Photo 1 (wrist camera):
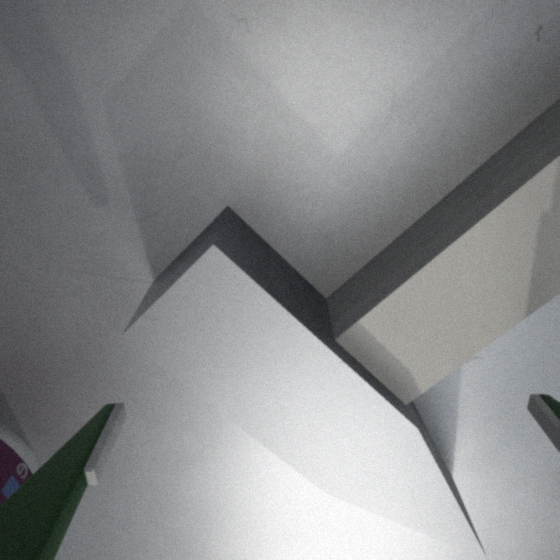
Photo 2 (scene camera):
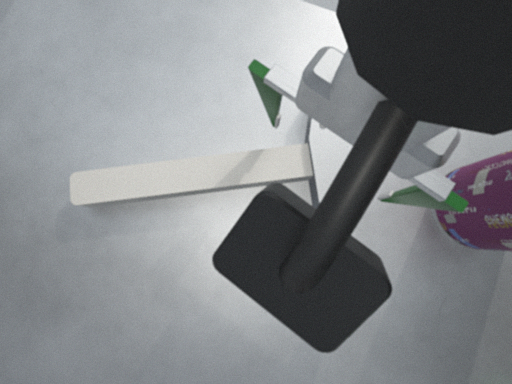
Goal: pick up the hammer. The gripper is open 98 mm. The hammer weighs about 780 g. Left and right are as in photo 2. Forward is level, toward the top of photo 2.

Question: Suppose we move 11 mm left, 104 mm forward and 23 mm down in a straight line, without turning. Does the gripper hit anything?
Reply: No.
